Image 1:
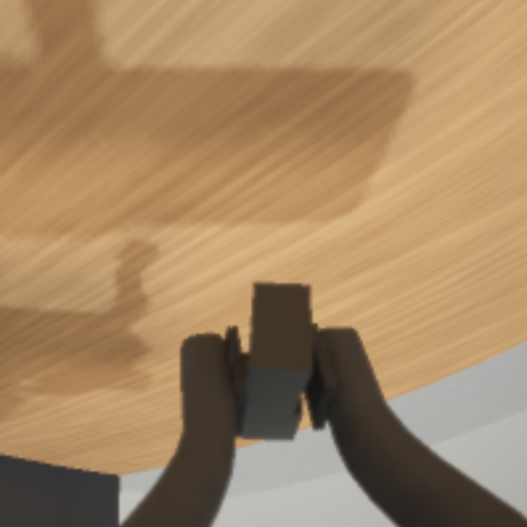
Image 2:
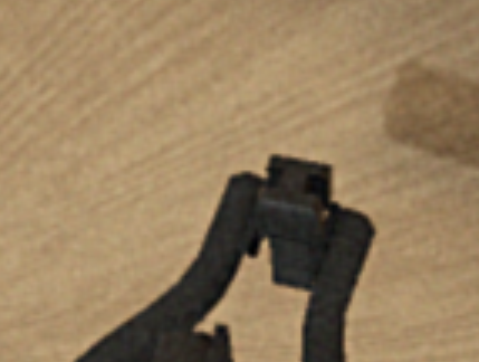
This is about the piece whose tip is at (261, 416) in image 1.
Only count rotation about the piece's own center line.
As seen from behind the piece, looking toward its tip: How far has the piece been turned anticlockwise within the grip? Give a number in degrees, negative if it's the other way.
-9
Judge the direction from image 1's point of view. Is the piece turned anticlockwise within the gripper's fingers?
no
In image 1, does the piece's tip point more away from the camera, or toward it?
away
